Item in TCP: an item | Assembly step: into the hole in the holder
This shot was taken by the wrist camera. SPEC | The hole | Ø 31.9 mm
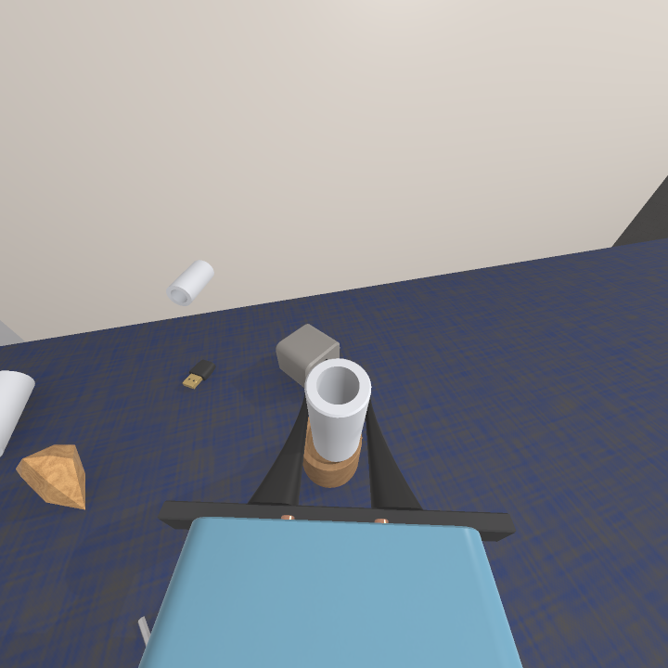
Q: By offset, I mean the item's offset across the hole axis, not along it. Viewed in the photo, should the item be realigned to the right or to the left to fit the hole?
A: Left
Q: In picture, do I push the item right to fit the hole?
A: No
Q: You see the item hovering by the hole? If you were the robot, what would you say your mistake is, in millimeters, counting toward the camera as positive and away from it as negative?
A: +1.4 mm
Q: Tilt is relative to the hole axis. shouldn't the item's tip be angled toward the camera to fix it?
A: yes
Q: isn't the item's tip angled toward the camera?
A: no
